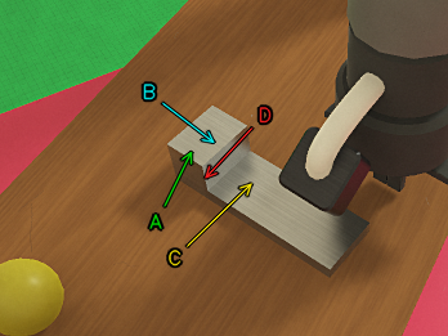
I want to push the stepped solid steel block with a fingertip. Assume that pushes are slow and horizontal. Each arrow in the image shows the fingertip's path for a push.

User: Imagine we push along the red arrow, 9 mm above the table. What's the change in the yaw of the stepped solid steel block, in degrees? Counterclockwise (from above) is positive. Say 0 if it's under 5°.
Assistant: 25
